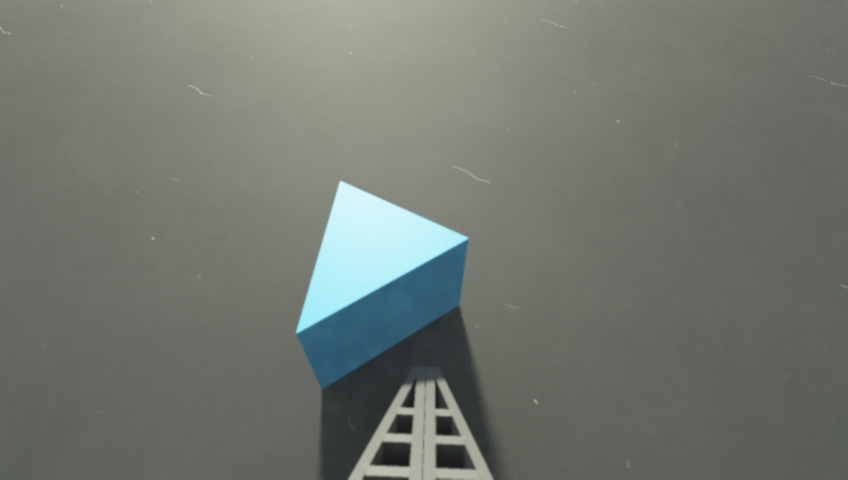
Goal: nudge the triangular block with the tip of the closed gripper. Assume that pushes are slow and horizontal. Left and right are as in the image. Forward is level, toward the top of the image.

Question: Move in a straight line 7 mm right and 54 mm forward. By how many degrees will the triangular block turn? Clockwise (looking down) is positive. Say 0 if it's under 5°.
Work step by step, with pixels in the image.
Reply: The push goes from (425, 382) to (443, 250).
In the image, it goes mostly up.
The center of mass is at (375, 280). Projected to the push's height, it's at (377, 293).
The push's line passes right of the center of mass.
Pushing up, right of the center of mass, turns it counterclockwise.
Answer: -33
